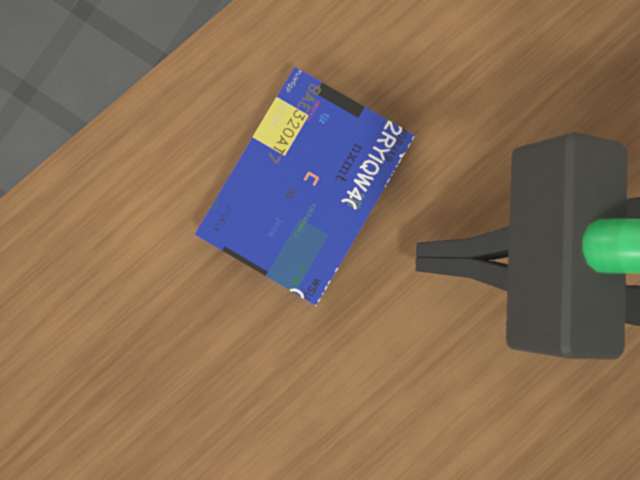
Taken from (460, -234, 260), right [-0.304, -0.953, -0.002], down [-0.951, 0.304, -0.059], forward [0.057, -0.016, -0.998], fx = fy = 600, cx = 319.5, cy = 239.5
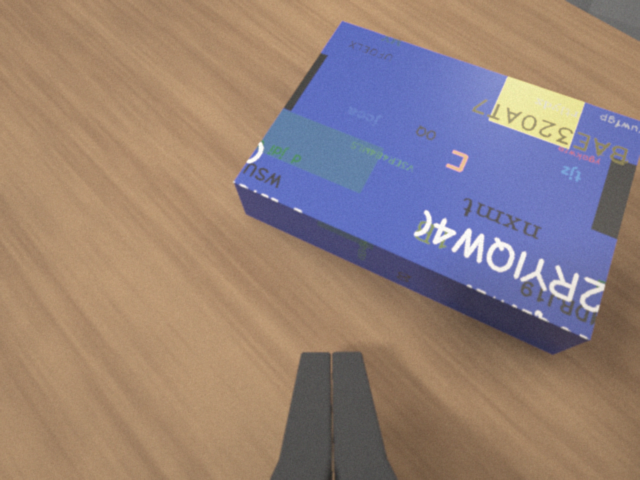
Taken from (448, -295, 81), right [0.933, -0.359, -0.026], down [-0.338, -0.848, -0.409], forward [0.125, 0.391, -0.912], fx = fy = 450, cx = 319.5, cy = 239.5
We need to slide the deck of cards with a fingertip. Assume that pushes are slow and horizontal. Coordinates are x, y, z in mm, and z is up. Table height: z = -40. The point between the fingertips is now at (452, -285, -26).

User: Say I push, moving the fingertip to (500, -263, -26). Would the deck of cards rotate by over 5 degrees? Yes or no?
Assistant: Yes
